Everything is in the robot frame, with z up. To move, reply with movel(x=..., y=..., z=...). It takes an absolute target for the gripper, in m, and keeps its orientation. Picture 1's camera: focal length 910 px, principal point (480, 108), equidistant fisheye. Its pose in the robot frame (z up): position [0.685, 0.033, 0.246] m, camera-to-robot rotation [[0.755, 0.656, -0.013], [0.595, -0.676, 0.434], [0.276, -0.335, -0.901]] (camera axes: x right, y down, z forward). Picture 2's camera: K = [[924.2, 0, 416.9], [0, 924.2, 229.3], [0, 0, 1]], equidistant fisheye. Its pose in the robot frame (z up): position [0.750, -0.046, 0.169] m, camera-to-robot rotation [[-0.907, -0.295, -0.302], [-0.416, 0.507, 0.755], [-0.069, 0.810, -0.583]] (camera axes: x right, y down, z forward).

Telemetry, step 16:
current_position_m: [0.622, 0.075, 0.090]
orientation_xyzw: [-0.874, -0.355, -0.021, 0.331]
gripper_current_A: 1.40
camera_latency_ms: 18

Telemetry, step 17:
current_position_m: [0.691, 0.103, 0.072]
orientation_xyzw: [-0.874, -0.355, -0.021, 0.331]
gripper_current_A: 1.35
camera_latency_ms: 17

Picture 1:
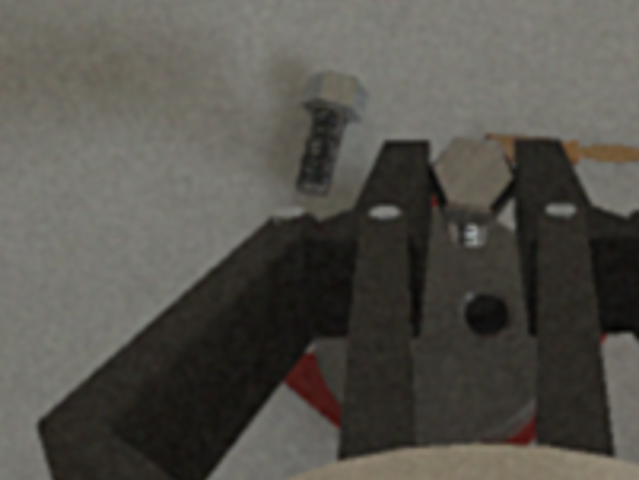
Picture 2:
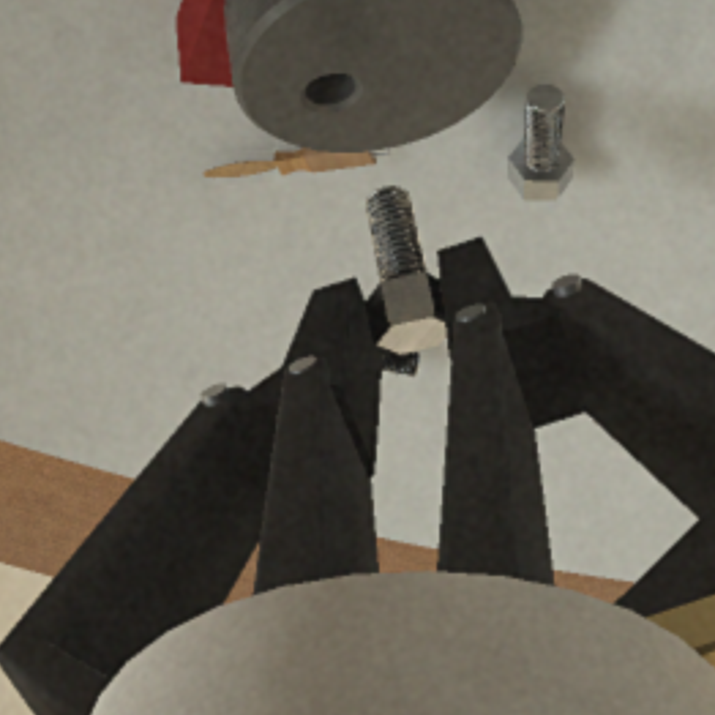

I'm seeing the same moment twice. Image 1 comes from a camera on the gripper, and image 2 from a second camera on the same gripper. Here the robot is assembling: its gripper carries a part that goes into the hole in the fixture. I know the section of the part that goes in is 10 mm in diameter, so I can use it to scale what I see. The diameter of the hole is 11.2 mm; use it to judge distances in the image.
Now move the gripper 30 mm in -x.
movel(x=0.661, y=0.103, z=0.072)
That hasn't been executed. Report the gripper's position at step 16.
[0.622, 0.075, 0.090]
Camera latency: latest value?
17 ms
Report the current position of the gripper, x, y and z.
[0.691, 0.103, 0.072]
